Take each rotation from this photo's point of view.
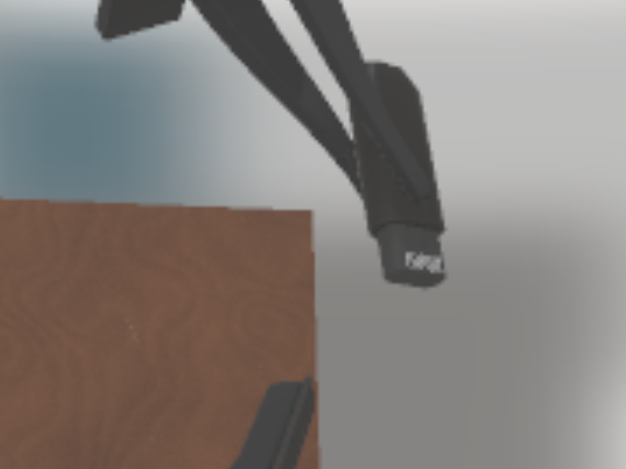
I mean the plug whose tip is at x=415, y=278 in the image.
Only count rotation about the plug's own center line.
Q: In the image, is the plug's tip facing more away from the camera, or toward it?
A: toward
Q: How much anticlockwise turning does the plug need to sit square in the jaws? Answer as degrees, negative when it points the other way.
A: 18.4
